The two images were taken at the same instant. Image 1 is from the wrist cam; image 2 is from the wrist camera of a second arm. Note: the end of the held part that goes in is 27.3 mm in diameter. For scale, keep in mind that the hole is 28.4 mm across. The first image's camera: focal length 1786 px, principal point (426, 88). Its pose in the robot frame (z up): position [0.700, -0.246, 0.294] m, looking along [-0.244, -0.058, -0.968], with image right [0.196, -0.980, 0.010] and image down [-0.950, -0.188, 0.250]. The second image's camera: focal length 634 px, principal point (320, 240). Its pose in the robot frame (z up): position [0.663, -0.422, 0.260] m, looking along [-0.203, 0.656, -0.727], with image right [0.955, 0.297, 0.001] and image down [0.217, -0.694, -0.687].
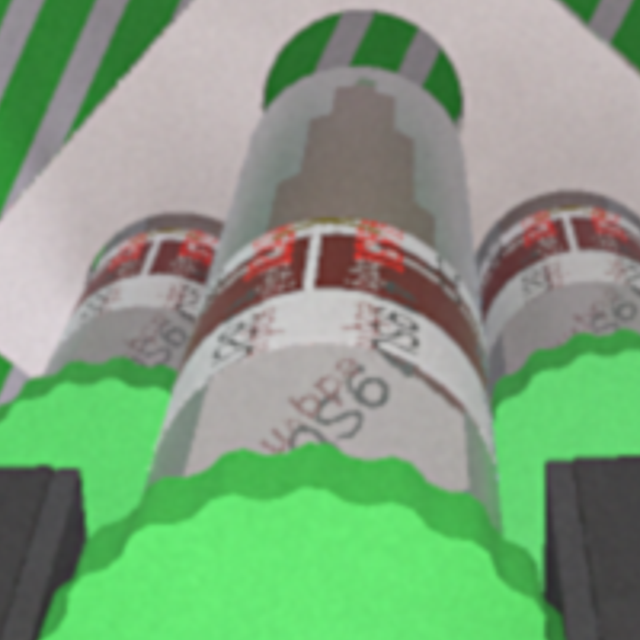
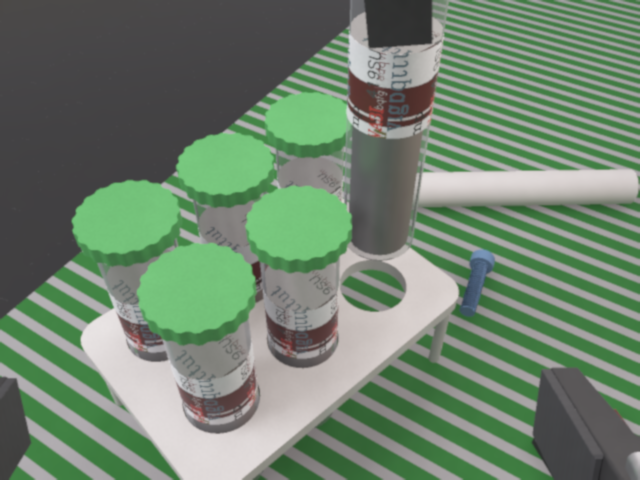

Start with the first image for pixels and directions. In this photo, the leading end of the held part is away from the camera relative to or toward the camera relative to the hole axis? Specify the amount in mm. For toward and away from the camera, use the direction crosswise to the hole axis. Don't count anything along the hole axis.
0.1 mm away
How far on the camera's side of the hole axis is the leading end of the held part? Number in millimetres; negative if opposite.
-0.1
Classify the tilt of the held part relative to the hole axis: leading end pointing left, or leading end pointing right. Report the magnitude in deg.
0 degrees
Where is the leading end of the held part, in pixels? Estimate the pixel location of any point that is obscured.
(355, 171)
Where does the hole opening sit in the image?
(362, 108)
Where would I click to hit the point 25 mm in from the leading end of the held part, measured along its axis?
(349, 238)
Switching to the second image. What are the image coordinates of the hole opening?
(373, 284)
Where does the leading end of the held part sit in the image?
(377, 236)
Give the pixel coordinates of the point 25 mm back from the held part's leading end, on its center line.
(381, 188)
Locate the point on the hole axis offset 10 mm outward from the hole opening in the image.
(374, 269)
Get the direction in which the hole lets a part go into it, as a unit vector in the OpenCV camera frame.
[0.00, 0.69, 0.73]
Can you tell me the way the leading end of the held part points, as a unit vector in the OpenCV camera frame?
[0.00, 0.69, 0.73]
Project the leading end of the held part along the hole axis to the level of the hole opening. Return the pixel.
(372, 284)
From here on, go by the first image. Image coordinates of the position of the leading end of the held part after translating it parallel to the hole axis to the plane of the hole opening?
(361, 108)
